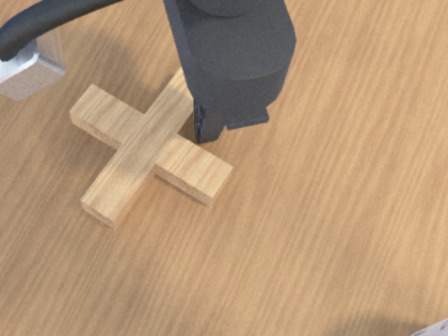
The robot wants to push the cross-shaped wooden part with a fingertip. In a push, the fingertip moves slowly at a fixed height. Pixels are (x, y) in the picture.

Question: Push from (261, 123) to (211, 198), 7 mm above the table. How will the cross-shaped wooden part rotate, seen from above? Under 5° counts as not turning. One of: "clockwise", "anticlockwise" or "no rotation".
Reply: clockwise
